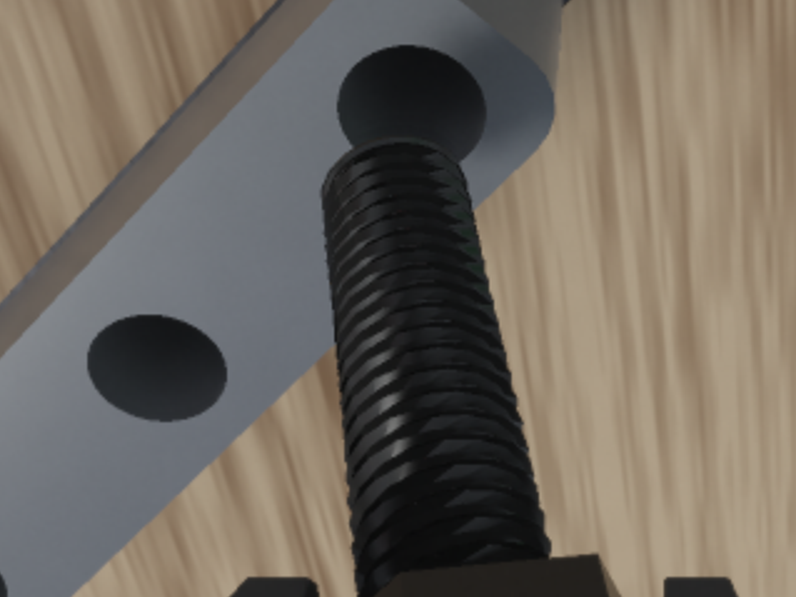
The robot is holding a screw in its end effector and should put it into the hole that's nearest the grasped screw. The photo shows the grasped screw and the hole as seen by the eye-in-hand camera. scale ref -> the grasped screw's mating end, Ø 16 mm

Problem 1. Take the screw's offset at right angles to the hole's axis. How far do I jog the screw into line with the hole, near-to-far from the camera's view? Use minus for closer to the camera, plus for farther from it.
-4.4 mm
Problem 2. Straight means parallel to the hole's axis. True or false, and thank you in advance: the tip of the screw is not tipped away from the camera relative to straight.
True
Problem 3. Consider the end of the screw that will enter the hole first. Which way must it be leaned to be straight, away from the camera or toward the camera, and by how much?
Away from the camera, 6°
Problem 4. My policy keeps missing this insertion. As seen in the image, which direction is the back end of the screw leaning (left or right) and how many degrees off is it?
Right, 16 degrees
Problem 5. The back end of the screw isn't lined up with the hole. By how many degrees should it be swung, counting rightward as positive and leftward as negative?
-16°
